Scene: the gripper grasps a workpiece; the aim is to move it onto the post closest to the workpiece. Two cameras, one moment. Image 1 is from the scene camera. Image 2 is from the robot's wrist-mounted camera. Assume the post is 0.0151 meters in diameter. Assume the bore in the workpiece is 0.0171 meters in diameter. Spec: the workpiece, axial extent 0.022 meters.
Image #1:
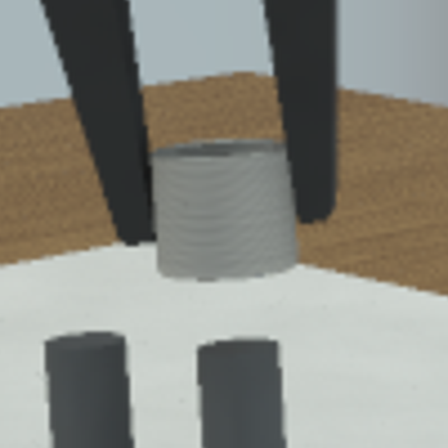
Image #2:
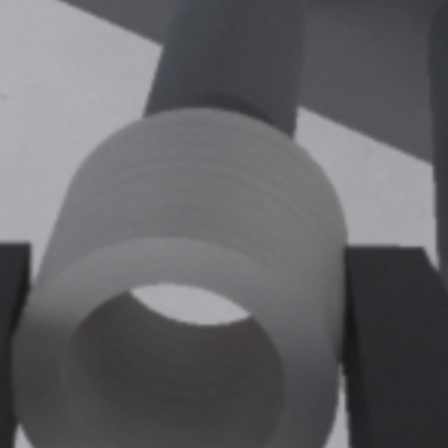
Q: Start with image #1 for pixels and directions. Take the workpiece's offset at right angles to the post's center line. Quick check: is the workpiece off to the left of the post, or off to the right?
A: It's off to the left.

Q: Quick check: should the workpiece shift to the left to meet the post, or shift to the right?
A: It should shift to the right.

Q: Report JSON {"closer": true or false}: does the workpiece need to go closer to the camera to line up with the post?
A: {"closer": false}

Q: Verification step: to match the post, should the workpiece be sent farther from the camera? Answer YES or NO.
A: YES
